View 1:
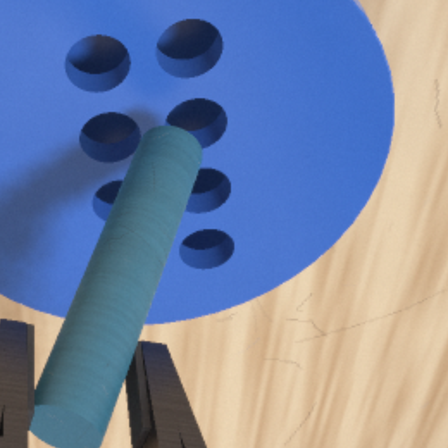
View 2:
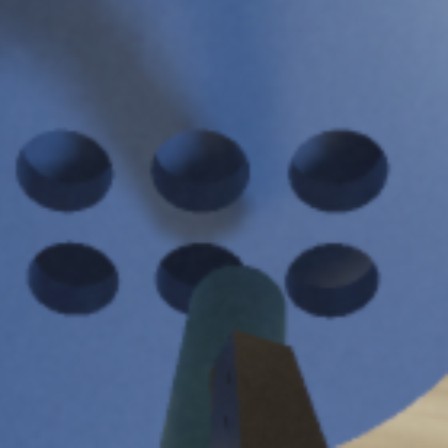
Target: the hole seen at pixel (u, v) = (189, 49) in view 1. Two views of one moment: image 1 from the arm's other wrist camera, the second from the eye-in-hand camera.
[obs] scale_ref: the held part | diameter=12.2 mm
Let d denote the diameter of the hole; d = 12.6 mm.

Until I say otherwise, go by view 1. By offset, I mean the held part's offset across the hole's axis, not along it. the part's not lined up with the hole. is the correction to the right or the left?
to the right
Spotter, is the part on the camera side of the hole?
No
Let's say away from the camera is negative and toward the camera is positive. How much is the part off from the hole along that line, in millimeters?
-12 mm
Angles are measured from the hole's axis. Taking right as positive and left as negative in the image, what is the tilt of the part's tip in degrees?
20°
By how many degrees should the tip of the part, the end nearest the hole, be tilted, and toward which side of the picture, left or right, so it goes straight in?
20° to the left
